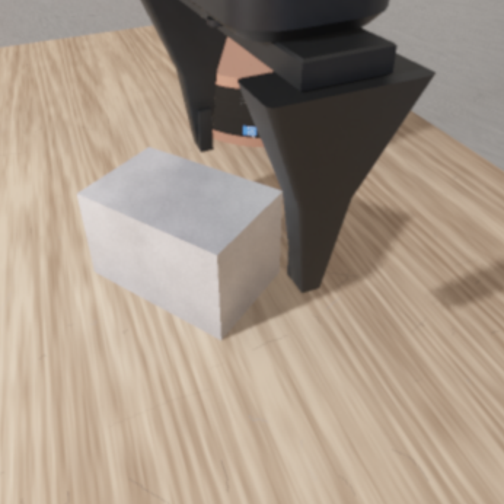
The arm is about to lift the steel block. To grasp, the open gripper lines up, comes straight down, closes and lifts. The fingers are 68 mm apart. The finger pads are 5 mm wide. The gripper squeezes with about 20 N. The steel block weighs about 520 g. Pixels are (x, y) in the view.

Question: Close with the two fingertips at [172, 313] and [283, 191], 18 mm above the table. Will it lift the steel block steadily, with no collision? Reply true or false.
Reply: true
